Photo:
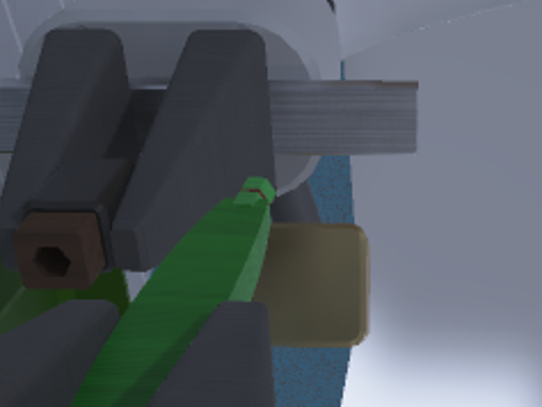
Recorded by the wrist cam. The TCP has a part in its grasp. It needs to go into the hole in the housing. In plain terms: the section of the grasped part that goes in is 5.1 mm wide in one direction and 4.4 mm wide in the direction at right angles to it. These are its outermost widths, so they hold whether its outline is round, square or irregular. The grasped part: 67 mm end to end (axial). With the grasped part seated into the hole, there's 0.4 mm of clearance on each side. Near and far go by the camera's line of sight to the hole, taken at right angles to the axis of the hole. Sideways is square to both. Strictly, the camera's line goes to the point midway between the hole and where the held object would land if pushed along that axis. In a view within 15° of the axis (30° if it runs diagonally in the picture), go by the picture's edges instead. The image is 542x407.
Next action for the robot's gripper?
Swing the part's rear end 3° right and 3° closer to the camera, pivoting on its tip. Move the part 2.0 cm left and 2.8 cm farther from the camera. Then push it straight in.
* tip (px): (259, 191)
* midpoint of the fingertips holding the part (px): (171, 332)
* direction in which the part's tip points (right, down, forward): [0.09, -0.52, 0.85]
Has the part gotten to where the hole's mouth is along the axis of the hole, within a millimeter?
yes
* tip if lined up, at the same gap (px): (50, 263)
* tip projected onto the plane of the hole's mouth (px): (259, 189)
